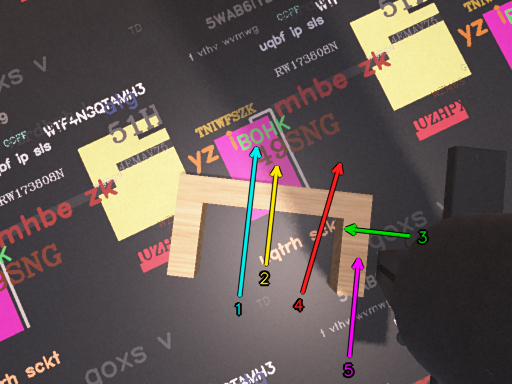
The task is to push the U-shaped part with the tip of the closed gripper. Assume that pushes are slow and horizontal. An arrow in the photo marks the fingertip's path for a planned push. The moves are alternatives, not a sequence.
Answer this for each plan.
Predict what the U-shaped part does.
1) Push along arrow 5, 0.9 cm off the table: It slides, and turns counterclockwise by about 15° (seen from above).
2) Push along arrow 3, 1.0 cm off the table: It slides along with almost no turn.
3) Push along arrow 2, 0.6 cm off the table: It slides along with almost no turn.
